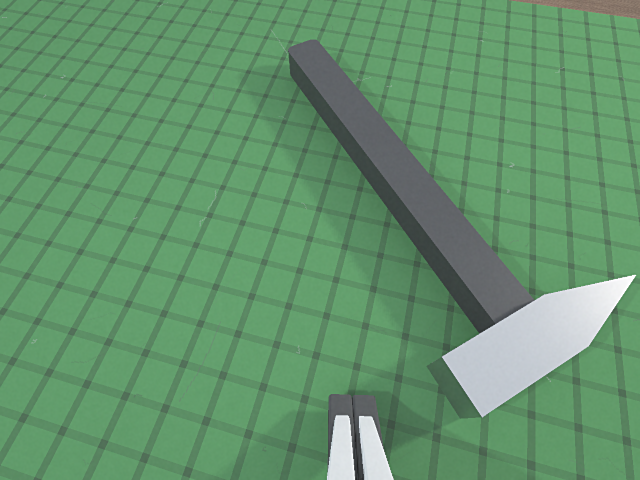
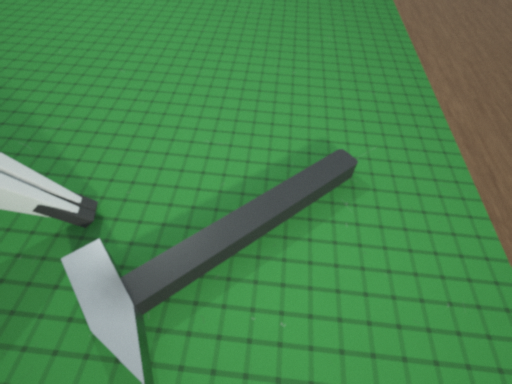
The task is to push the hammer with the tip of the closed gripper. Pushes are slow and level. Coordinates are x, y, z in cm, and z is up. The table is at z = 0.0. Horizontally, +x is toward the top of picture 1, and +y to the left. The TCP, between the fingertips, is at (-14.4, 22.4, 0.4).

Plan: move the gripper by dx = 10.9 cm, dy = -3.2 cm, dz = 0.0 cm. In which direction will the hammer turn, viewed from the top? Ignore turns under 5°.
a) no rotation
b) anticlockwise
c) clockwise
c
